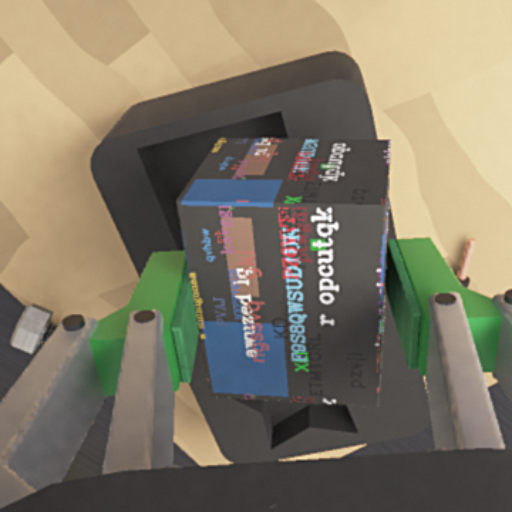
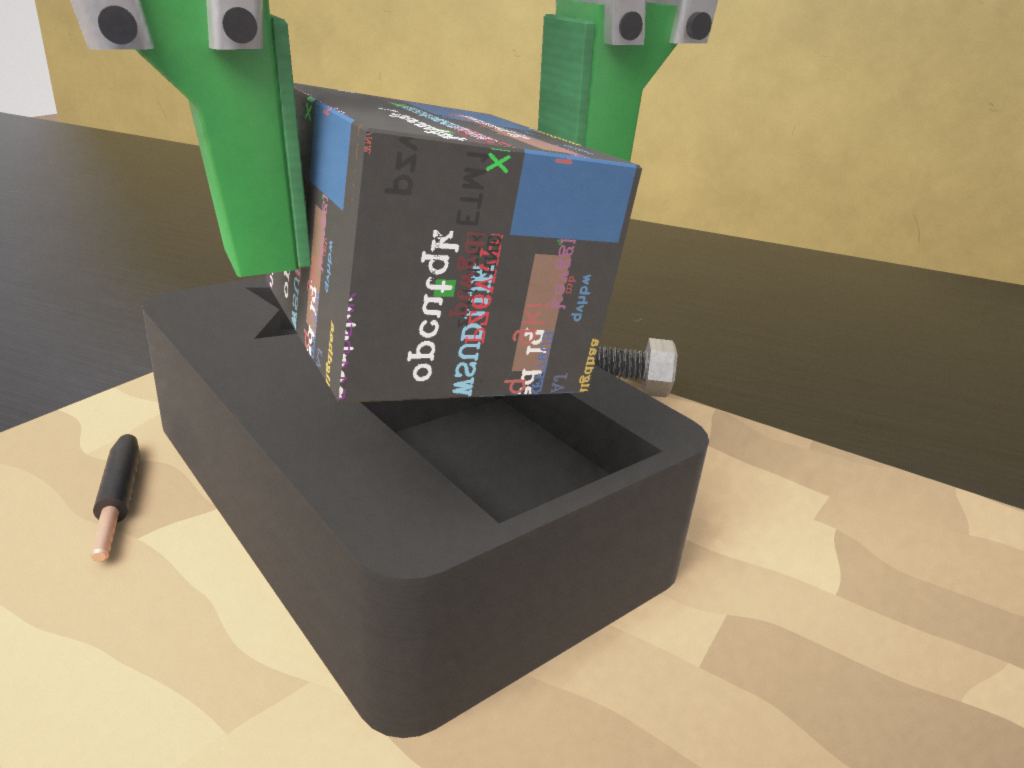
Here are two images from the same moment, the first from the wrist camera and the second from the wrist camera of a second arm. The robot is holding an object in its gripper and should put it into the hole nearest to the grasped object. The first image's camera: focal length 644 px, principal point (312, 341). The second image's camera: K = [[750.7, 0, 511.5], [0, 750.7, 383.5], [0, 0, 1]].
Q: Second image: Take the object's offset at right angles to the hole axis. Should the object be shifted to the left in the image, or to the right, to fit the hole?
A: It should be shifted to the right.
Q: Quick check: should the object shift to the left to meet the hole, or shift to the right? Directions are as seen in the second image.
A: It should shift to the right.
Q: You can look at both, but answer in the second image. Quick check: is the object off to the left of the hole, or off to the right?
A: It's off to the left.
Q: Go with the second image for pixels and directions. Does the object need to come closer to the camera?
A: No.
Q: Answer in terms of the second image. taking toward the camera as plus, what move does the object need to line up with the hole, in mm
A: -15.0 mm
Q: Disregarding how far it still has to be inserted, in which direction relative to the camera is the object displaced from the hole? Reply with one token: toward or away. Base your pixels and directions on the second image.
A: toward
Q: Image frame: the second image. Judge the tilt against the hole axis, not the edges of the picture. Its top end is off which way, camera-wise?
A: Away from the camera.
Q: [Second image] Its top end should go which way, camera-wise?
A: Toward the camera.
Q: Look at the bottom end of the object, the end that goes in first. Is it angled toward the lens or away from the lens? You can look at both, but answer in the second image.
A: toward
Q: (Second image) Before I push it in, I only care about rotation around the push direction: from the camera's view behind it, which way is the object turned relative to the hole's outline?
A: Clockwise
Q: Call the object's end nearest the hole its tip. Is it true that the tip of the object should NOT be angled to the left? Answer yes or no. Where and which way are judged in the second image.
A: yes
